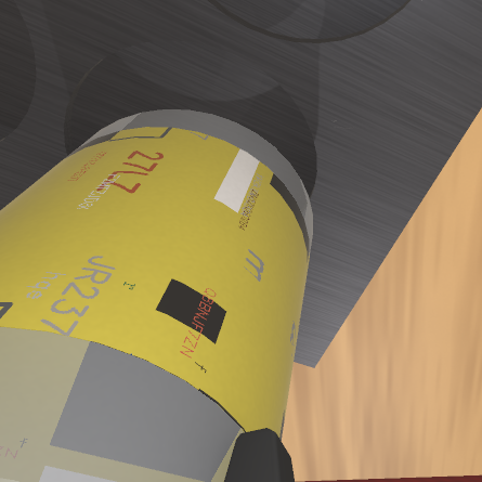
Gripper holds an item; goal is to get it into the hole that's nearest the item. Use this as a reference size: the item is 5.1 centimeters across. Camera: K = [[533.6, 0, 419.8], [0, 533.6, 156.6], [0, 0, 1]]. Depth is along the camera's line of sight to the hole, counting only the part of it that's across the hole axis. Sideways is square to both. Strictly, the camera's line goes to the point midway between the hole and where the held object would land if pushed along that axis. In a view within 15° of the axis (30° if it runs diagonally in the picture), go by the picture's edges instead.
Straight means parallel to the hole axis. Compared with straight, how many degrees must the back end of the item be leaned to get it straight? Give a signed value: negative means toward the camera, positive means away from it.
+5°

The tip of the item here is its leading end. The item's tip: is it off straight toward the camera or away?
Away, by 5°.

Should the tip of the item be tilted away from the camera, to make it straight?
No

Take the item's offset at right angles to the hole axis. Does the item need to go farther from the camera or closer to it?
Closer to the camera, by 5.2 mm.

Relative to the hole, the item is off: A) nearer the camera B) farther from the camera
B

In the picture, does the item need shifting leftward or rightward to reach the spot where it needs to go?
It needs shifting leftward.

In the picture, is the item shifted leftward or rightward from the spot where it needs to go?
It's shifted rightward.
